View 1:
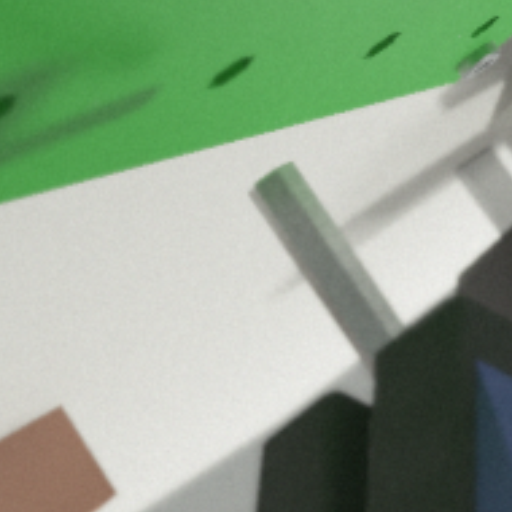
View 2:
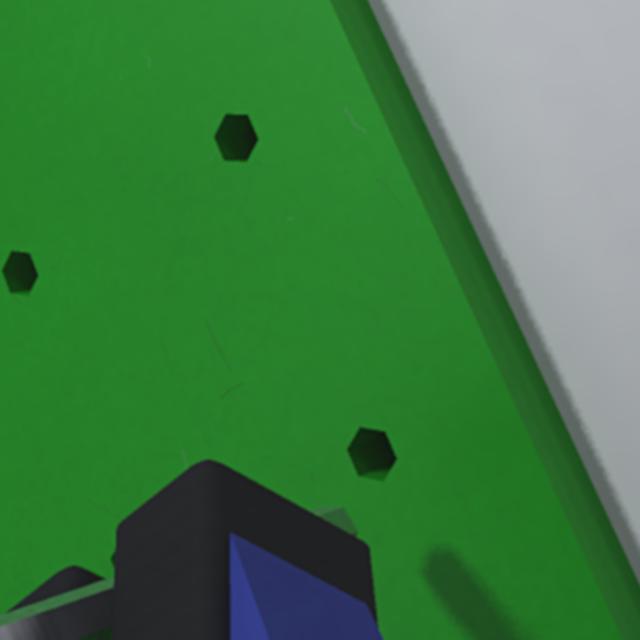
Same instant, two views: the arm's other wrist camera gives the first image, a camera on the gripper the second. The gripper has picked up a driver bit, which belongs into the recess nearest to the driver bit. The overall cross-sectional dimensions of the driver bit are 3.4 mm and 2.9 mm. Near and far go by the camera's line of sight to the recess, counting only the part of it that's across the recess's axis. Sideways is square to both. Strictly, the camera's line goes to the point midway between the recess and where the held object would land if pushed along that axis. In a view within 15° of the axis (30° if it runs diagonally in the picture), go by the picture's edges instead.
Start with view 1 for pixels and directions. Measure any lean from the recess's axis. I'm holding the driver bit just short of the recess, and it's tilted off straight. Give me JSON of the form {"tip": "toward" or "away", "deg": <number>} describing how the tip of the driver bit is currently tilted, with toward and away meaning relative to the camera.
{"tip": "toward", "deg": 2}

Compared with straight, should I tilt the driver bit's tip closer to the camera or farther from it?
Farther from the camera.

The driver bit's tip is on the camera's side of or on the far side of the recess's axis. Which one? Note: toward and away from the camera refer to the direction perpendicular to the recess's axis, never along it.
camera's side

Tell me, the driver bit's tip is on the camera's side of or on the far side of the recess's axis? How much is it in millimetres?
3.1 mm to the camera's side

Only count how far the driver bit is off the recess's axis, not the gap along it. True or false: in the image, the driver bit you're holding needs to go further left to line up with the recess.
False

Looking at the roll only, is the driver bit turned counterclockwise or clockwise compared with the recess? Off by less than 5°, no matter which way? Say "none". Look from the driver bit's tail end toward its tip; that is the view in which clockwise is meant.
counterclockwise

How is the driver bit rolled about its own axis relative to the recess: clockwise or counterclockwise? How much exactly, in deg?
10° counterclockwise
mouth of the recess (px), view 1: [231, 72]
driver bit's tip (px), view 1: [269, 176]
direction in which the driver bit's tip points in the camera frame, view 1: [-0.58, -0.80, 0.17]
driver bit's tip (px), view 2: [335, 530]
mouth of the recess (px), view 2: [371, 454]
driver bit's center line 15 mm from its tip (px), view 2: [193, 583]
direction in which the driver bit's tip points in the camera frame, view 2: [0.57, 0.02, 0.82]
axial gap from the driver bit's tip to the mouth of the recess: 7.4 mm
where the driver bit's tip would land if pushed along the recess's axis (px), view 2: [394, 505]
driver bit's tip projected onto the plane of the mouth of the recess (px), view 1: [200, 78]

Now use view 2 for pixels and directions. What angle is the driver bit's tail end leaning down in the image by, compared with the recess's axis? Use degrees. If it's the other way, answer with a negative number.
-1
